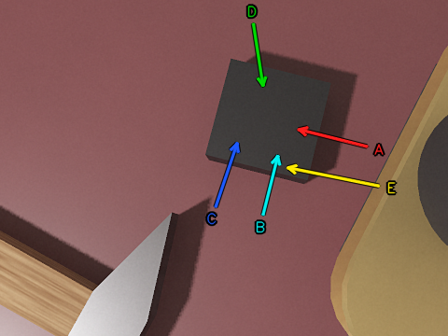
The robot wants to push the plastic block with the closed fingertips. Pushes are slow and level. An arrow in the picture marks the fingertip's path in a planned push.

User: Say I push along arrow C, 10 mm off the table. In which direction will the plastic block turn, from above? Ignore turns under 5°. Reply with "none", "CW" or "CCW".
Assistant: CW
